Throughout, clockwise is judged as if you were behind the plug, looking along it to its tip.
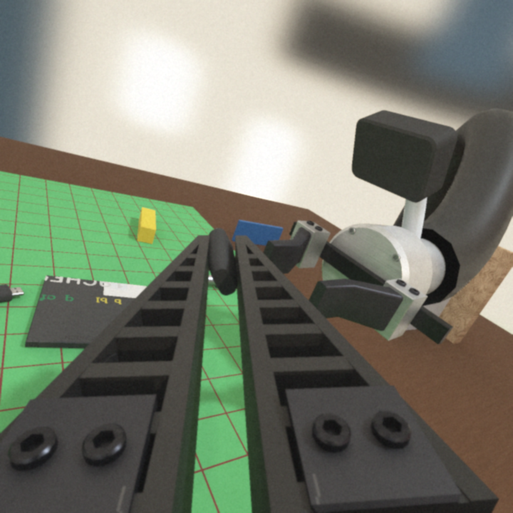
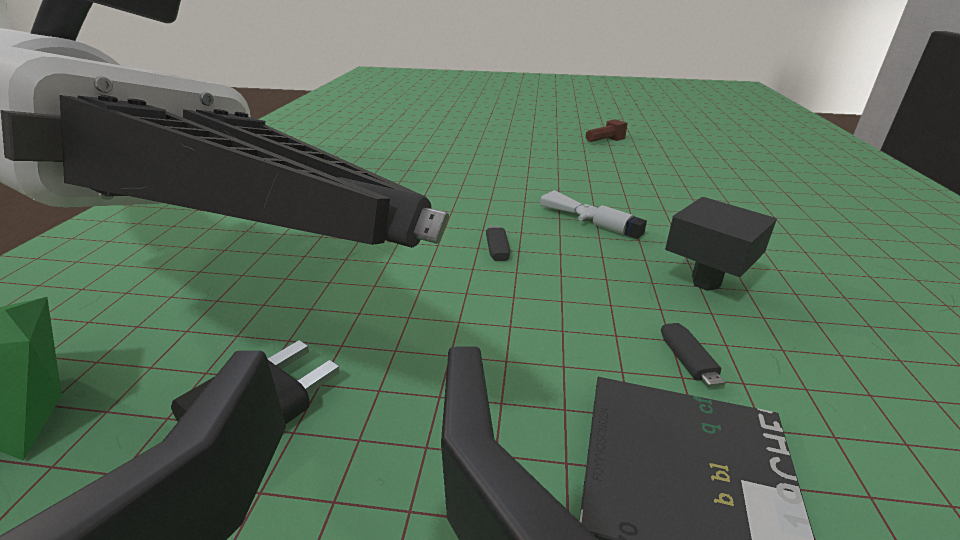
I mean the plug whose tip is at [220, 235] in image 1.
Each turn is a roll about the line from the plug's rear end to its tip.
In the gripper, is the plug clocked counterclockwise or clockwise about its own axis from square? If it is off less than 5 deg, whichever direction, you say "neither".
Counterclockwise
